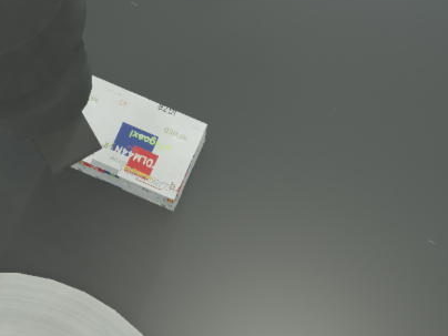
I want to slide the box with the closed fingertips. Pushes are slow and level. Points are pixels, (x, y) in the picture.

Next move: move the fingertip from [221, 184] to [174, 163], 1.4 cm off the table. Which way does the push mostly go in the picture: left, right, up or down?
left

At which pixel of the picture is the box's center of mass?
[127, 142]

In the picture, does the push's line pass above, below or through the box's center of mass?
Through it

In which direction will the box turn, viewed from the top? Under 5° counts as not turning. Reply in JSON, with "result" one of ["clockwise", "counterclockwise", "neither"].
{"result": "neither"}
